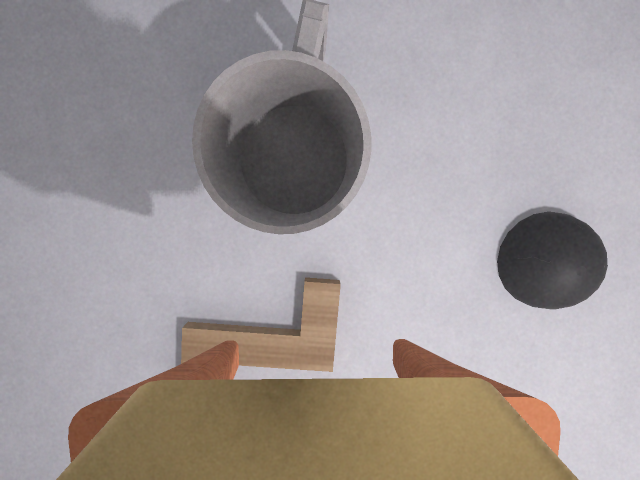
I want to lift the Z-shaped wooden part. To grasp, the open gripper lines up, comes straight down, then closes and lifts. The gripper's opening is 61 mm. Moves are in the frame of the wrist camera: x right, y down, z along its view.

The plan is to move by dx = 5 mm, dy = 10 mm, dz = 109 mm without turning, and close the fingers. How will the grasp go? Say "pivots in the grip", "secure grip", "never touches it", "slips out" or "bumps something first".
secure grip
